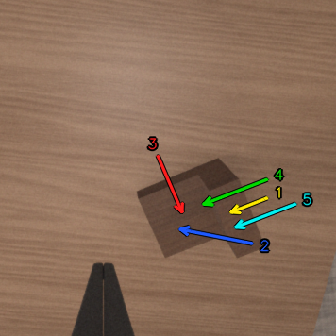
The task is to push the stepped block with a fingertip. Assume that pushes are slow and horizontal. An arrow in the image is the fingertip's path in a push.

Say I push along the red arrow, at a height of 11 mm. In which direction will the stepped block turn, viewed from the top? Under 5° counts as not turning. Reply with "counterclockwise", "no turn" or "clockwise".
counterclockwise
